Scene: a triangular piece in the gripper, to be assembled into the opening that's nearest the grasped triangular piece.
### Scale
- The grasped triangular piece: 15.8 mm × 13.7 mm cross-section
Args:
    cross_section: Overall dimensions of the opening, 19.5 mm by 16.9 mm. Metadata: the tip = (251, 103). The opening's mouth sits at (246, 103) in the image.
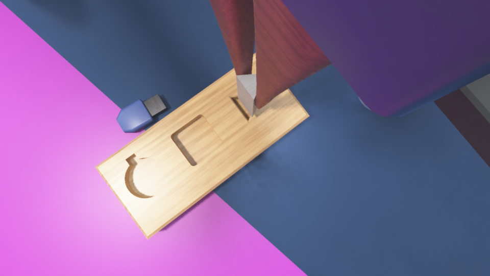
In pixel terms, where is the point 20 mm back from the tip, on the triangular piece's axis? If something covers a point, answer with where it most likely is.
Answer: (251, 92)
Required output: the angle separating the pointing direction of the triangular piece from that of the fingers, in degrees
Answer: 0
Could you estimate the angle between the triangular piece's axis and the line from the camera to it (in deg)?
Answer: 17
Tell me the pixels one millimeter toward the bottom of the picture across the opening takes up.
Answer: 1.5
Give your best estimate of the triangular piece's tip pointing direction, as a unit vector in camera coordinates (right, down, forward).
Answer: [0.00, 0.19, 0.98]
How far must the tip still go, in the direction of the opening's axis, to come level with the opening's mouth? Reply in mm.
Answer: Can't tell exactly when looking along the axis: probably 0 to 20 mm. A look from the side would help.
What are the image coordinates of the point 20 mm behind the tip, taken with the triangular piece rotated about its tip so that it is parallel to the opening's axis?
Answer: (254, 96)
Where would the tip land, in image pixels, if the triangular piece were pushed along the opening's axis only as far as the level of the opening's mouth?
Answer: (249, 106)
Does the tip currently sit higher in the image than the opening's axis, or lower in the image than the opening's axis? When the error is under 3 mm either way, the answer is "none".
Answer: none
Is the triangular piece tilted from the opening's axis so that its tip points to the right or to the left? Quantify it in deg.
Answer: 4 degrees right
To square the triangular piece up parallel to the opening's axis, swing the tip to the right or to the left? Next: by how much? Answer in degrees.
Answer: 4 degrees left
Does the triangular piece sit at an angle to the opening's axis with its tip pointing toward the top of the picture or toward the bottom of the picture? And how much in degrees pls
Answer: 5 degrees down
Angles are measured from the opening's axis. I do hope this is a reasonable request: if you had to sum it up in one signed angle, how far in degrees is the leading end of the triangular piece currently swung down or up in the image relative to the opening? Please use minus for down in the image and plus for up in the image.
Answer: -5°
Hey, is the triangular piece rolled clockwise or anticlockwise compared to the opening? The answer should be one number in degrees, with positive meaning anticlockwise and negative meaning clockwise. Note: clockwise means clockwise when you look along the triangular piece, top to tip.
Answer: -2
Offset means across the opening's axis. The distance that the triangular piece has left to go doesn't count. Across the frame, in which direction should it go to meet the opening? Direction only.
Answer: left
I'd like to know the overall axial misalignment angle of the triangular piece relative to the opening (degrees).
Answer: 7
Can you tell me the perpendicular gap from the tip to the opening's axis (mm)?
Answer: 2.8
